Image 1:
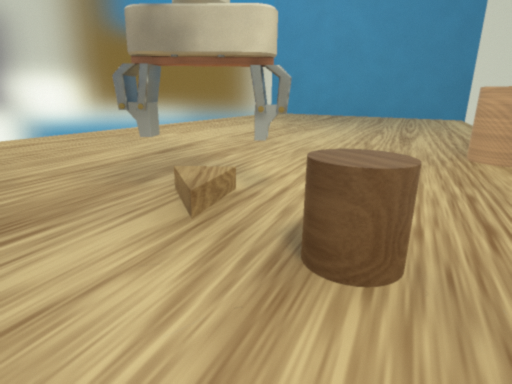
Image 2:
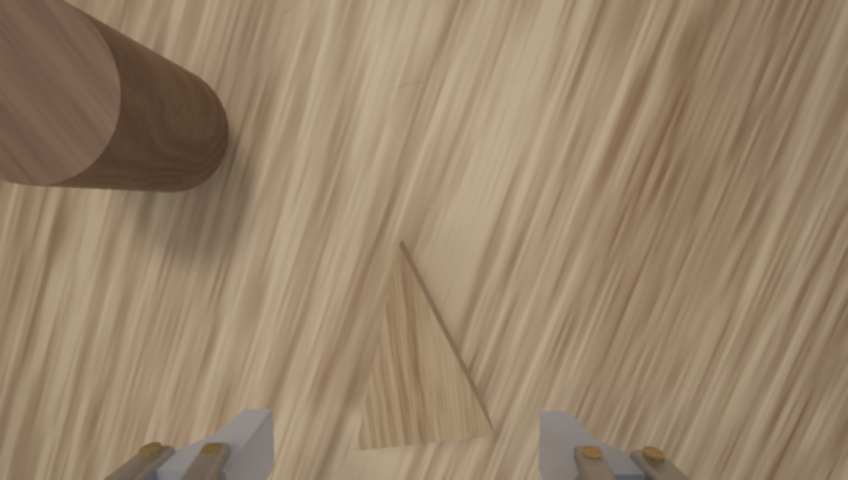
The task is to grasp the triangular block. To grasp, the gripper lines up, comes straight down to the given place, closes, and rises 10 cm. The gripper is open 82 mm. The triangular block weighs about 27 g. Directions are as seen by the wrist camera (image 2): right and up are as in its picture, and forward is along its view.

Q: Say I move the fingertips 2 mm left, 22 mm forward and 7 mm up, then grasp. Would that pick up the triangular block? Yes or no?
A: No

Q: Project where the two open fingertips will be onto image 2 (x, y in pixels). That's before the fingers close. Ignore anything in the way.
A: [292, 388] and [514, 389]

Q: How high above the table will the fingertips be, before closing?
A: 26 mm
